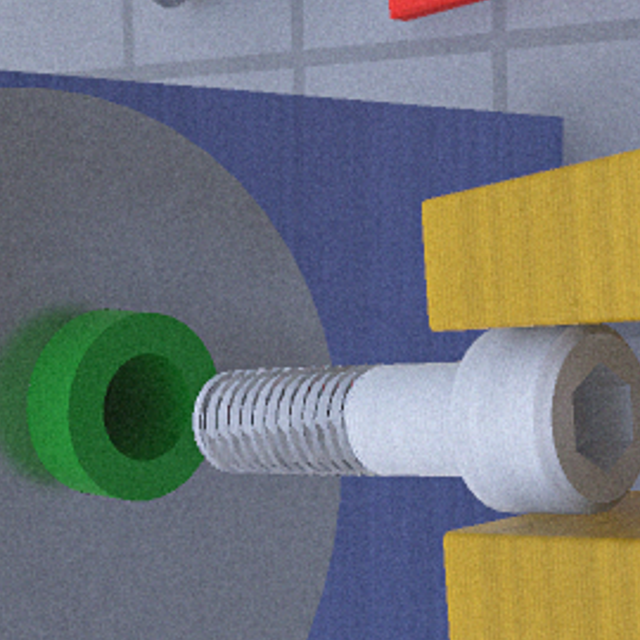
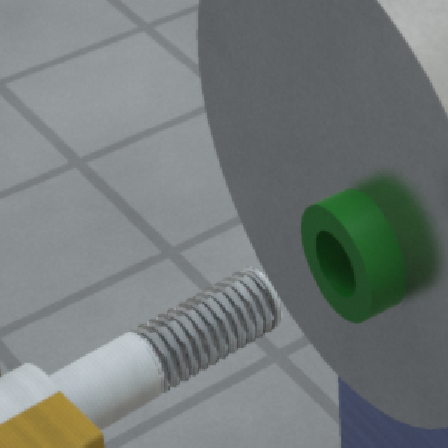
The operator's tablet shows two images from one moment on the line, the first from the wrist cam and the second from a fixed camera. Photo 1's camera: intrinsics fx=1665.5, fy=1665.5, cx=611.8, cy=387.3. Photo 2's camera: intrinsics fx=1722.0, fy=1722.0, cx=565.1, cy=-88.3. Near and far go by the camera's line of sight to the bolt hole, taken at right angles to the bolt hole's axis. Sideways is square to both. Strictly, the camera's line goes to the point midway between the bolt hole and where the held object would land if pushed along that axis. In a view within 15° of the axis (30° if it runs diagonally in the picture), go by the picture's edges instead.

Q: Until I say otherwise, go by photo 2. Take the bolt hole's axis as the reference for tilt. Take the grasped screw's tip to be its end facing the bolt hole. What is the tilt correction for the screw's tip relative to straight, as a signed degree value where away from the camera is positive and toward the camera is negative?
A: -4.6°
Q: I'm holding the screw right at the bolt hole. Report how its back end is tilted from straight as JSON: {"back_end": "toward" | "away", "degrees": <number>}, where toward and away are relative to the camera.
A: {"back_end": "toward", "degrees": 4.6}
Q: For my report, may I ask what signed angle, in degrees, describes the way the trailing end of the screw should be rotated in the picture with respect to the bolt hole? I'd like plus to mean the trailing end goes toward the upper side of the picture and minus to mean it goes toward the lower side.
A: +3.6°
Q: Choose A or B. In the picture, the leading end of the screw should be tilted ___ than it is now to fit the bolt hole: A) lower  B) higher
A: A
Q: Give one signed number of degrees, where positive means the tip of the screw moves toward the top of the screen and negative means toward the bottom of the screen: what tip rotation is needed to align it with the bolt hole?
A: -3.6
